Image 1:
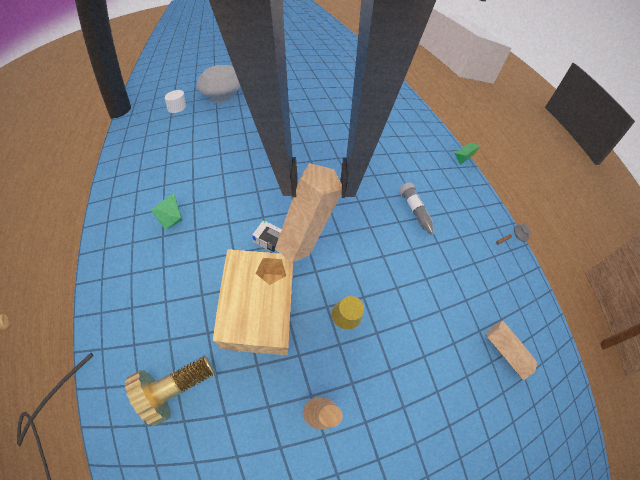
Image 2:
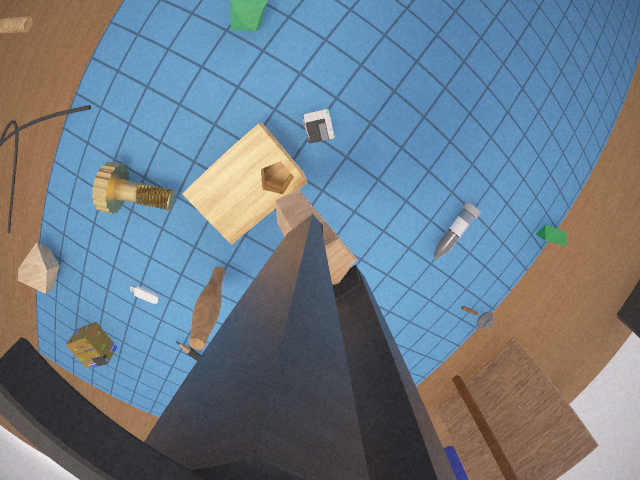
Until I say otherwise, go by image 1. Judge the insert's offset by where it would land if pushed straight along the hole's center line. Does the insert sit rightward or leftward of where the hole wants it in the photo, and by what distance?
Rightward, 17.1 mm
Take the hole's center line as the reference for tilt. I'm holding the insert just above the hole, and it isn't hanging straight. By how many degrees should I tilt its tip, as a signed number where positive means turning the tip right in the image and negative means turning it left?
12°
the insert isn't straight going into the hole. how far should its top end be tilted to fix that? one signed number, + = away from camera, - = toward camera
-6°
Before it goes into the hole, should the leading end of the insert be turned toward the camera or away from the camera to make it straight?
away
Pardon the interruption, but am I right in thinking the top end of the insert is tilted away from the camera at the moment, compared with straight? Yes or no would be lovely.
Yes
